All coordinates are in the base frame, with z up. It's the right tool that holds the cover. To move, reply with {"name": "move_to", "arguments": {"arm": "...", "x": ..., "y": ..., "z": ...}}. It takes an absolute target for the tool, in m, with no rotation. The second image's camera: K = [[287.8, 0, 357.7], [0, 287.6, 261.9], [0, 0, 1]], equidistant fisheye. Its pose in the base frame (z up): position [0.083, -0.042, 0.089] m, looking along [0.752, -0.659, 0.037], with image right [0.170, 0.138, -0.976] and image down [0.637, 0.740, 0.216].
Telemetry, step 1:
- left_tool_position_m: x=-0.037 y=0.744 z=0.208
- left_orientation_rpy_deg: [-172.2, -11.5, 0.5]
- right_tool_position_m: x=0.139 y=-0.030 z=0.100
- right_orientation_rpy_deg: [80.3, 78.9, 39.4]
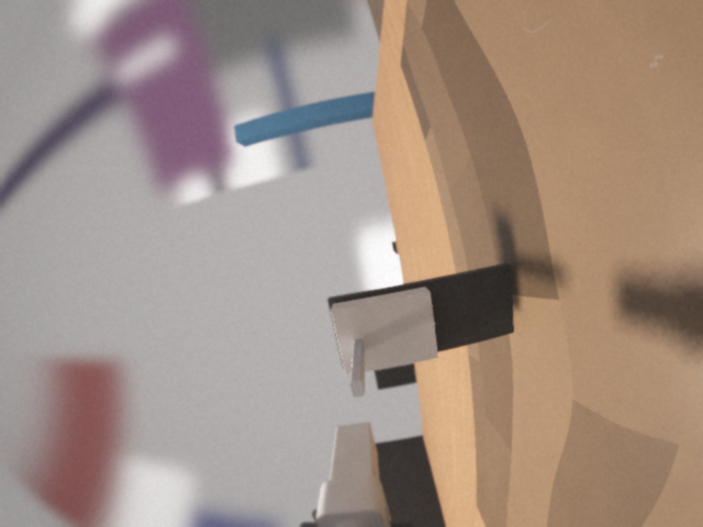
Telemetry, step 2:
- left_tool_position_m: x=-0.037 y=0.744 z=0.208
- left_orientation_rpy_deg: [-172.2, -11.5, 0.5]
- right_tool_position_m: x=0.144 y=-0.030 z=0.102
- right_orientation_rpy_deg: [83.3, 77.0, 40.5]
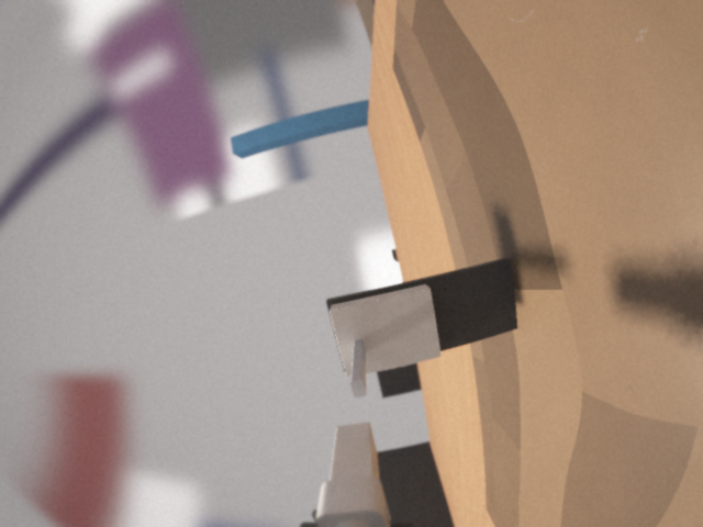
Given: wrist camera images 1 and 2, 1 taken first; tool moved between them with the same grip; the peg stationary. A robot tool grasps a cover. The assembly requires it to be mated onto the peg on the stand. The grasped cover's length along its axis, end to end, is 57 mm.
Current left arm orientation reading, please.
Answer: [-172.2, -11.5, 0.5]
